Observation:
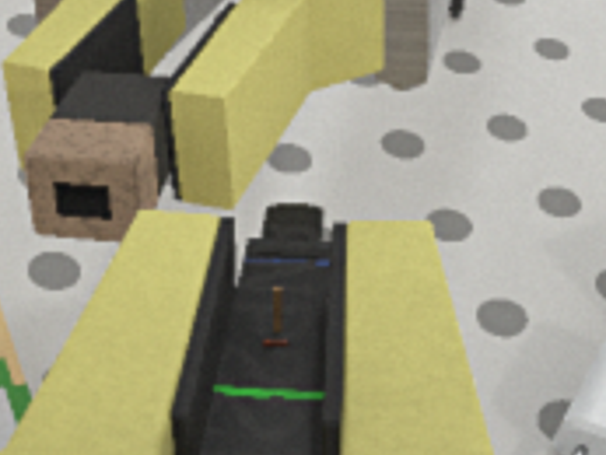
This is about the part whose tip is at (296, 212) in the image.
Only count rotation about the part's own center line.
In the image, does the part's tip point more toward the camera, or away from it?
away
